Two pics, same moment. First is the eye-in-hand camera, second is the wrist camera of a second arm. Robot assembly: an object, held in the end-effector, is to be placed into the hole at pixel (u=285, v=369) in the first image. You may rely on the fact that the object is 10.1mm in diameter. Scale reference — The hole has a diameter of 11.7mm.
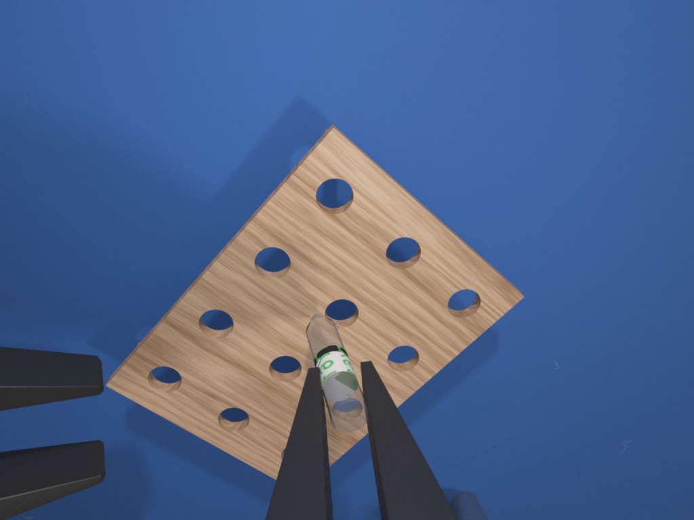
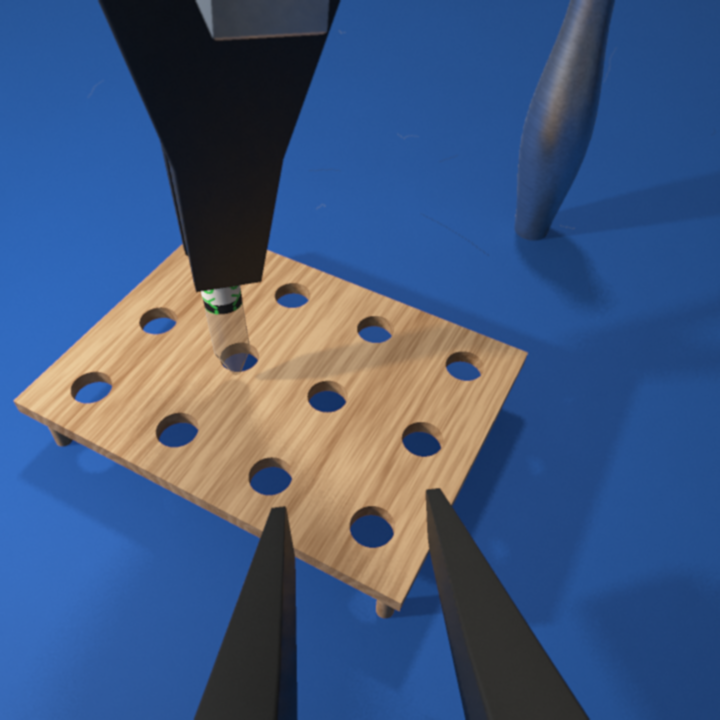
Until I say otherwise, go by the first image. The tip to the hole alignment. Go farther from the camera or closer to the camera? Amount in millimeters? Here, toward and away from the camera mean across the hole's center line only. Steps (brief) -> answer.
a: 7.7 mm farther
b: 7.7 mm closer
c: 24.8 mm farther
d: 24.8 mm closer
The first image: tip at [316, 316], hole at [285, 369]
The second image: tip at [236, 372], hole at [327, 396]
Let g be the gap along the axis, d the offset away from the first image's camera, and s the offset to the right in the first image
s ≈ 10.9 mm
In the first image it looks -17.6 mm out along the axis: 0.61 g + 0.79 d - 0.03 s = -17.6
In the second image it looks -26.3 mm across the axis (right is positive): 0.98 d - 0.18 s = -26.3
Solving: g = 3.8 mm, d = -24.8 mm
Answer: c
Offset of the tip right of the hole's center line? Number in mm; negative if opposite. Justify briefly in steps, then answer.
Tip at [316, 316], hole at [285, 369]
Gap along the axis ≈ 3.7 mm
Pushed straight in, it lands at [316, 310]
Its miss has a component of 31.1 px right
Scale that way ≈ 2.85 px/mm
Offset = 31.1 / 2.85 = 10.9 mm
Answer: +10.9
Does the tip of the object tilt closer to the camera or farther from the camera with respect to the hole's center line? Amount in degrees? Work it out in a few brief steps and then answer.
Tip at [316, 316]
50 mm back along its center line: [350, 415]
If it were straight, that would be at [322, 421]
The difference has a component of 3.4 px closer to the camera
At about 2.98 px/mm, that's 3.4 / 2.98 = 1.1 mm
Its tail end leans asin(1.1 / 50) = 1° that way, so its tip points farther from the camera
Answer: Farther, 1°
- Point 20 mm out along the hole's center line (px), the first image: [284, 406]
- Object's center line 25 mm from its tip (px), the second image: [223, 303]
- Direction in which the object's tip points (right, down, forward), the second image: [0.02, 0.74, 0.67]
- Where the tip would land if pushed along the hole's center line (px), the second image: [237, 380]
